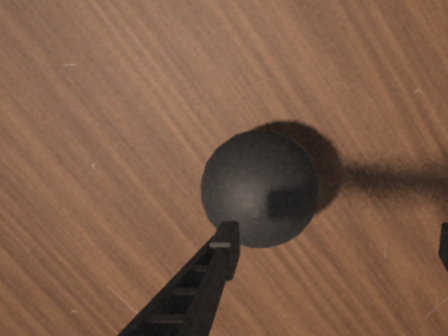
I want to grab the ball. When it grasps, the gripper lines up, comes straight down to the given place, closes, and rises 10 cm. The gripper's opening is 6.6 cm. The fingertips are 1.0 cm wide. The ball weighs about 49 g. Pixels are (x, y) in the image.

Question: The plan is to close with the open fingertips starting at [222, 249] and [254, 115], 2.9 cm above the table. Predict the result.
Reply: It's held firmly, and lifts cleanly.
